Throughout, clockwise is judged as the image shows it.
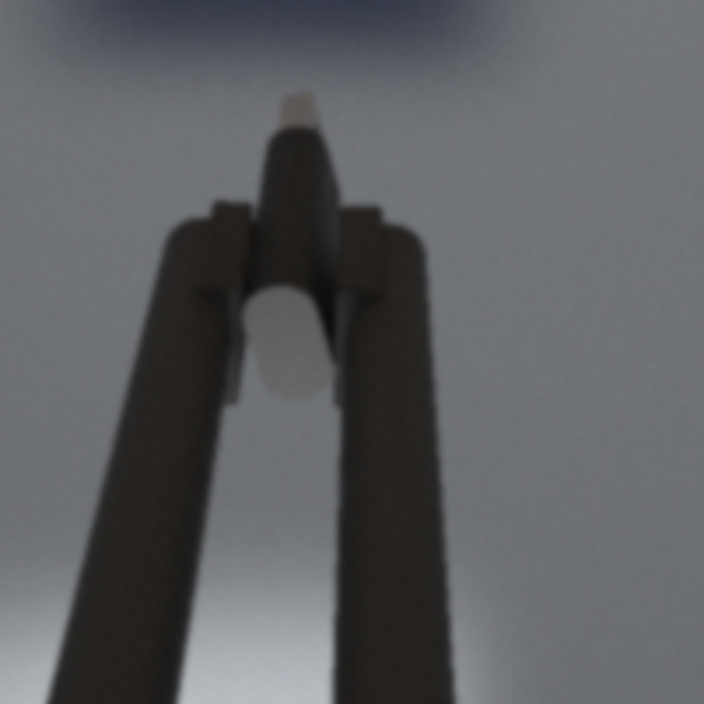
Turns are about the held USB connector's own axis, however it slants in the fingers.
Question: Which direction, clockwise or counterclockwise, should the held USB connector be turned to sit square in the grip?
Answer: clockwise
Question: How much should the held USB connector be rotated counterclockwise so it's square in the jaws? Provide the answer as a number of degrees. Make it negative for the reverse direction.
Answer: -16
